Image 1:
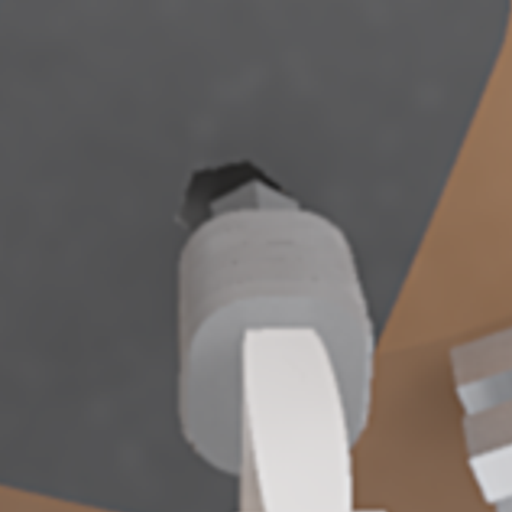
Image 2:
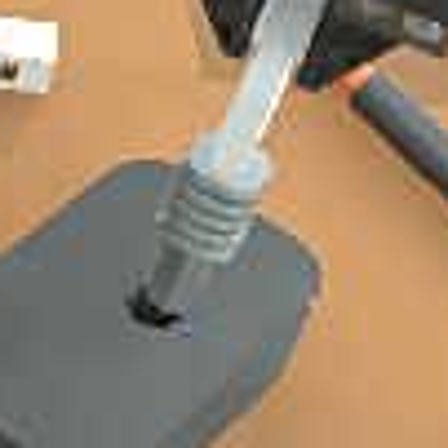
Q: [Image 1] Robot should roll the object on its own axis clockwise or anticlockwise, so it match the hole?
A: clockwise

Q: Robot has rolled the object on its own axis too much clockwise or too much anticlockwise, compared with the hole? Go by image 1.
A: anticlockwise

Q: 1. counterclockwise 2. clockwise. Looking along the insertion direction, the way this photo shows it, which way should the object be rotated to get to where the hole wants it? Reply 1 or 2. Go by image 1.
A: 2

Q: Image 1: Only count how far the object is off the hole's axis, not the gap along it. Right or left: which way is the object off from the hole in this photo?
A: It's off to the right.

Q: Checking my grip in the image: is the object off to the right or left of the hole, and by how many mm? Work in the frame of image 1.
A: Right, 2.0 mm

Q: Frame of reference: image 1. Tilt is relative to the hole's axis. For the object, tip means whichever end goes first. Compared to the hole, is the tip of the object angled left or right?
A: Left.

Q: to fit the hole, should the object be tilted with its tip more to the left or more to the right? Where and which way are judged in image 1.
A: right

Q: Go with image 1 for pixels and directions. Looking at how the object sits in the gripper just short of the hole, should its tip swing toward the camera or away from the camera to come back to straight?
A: Its tip should swing 9° toward the camera.

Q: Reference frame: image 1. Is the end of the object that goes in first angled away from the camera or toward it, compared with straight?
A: away

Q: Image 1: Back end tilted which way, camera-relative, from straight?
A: Toward the camera.
